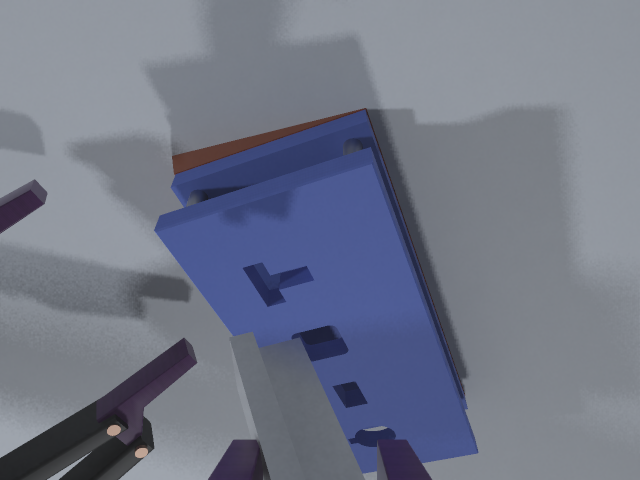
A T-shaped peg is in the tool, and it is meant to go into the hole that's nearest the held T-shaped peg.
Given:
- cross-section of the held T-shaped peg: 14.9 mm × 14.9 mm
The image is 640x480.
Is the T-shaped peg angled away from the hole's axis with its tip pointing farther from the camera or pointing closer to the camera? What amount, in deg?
Farther, 10°
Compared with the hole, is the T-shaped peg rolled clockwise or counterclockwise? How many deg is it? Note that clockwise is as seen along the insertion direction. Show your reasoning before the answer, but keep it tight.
Across its tip, its midline runs from [233, 363] to [300, 345]
Matched to the hole, that would run from [236, 371] to [297, 337]
So it's rolled about 21° clockwise
Answer: Clockwise, 21°
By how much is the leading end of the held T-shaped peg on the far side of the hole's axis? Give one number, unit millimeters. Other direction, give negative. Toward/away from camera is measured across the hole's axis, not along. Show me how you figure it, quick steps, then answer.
Tip at [267, 354], hole at [282, 280]
Gap along the axis ≈ 26.4 mm
Pushed straight in, it lands at [275, 270]
Its miss has a component of 9.6 px closer to the camera
Scale that way ≈ 2.8 px/mm
Offset = 9.6 / 2.8 = 3.4 mm
Answer: -3.4
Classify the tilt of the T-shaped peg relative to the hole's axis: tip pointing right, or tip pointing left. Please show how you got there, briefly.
Tip at [267, 354]
20 mm back along its center line: [294, 427]
If it were straight, that would be at [259, 441]
The difference has a component of 33.8 px right
At about 5.39 px/mm, that's 33.8 / 5.39 = 6.3 mm
Its rear end leans asin(6.3 / 20) = 18° that way, so its tip points left
Answer: Left
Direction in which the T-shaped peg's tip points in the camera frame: [-0.33, -0.50, 0.80]
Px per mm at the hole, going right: 3.9
